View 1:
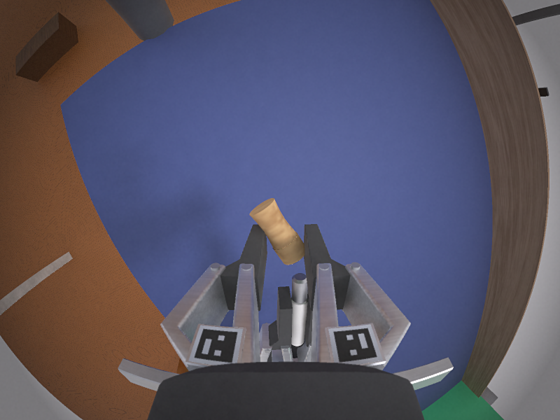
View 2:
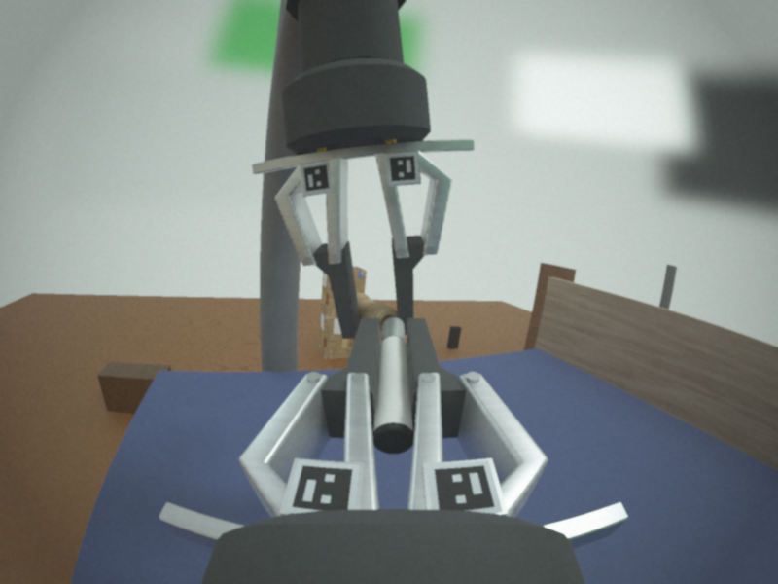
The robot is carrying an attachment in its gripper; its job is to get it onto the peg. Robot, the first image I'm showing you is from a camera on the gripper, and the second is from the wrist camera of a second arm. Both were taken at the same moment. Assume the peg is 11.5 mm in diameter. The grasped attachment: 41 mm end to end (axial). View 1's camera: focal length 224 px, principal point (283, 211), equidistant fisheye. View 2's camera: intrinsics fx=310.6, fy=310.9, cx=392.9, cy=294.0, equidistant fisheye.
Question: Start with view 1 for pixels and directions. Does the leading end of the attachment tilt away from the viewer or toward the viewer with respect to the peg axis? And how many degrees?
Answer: 0°

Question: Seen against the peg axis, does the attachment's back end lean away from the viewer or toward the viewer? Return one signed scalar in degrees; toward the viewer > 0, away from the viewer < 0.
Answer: 0

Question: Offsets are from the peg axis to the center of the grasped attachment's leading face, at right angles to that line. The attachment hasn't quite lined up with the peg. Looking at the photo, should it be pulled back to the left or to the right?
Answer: It should be pulled back to the right.

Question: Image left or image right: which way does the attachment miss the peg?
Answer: Image left

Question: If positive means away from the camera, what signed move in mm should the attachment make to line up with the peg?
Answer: -5.8 mm

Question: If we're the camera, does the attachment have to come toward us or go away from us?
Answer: toward us

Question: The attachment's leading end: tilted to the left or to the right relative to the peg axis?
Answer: Right

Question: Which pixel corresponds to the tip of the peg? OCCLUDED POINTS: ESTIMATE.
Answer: (300, 276)

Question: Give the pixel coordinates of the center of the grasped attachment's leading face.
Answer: (295, 255)

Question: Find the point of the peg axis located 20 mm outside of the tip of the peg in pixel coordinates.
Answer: (301, 252)

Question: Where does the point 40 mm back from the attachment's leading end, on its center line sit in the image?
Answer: (262, 207)

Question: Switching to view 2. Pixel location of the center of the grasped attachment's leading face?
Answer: (388, 324)

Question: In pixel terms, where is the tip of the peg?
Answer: (393, 325)

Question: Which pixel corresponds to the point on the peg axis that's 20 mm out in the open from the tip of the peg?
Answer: (393, 310)

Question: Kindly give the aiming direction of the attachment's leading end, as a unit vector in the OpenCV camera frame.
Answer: [0.51, 0.24, -0.83]

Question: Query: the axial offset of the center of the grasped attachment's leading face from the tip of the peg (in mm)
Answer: 13.8 mm

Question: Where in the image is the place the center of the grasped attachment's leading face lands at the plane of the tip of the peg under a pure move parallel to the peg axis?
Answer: (387, 335)

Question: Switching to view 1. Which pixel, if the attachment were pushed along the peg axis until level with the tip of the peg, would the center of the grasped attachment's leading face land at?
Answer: (294, 271)
